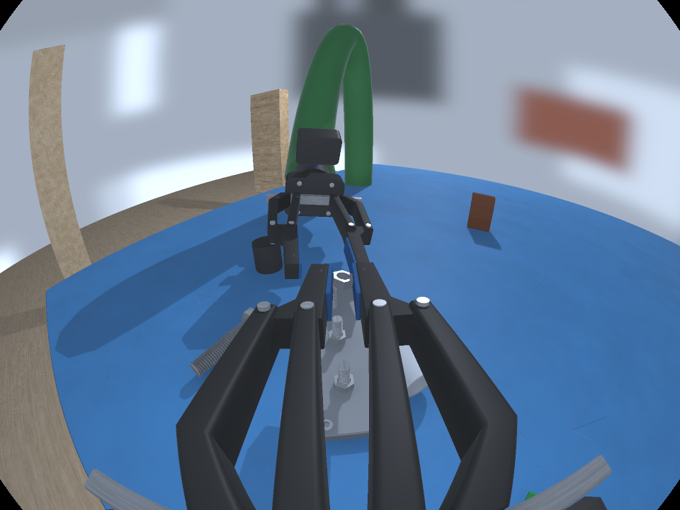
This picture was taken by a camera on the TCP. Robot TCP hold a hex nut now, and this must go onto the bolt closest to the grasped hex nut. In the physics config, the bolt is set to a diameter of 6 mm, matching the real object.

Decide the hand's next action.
Swing the hex nut's top 9° left, pivoting on its lower end. Shift the hex nut 2 mm left and 4 mm away from the camera. Then slide it straight on.
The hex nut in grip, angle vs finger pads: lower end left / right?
Left
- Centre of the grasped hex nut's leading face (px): (341, 284)
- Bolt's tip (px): (337, 318)
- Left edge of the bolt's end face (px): (332, 318)
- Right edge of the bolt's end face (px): (342, 318)
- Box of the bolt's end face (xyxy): [332, 315, 342, 321]
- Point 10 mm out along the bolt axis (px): (337, 304)
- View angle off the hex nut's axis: 57°
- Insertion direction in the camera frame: [0.00, 0.89, 0.46]
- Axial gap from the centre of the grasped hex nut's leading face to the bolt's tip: 26 mm
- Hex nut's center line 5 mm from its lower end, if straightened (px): (341, 276)
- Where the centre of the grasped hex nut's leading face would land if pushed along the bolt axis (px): (341, 323)
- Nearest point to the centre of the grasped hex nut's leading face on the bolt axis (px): (337, 280)
